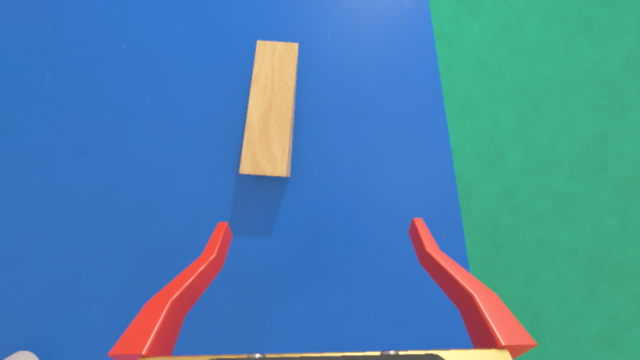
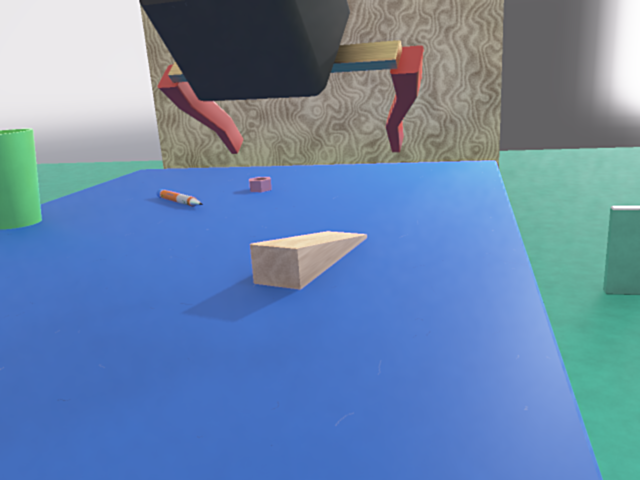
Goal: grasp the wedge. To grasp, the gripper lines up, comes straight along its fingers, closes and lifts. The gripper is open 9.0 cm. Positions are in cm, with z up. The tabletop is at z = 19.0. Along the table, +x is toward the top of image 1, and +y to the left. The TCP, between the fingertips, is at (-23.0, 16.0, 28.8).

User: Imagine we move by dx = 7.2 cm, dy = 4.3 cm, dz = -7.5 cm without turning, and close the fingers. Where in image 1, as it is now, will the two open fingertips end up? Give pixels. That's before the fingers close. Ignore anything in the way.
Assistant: (211, 120) and (322, 118)

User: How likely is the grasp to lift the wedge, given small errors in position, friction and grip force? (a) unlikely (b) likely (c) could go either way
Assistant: c

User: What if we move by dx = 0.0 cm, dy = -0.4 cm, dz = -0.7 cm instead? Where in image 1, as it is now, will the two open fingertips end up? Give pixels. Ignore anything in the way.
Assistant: (242, 226) and (412, 222)

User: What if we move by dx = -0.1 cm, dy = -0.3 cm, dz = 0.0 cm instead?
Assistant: (235, 232) and (415, 228)
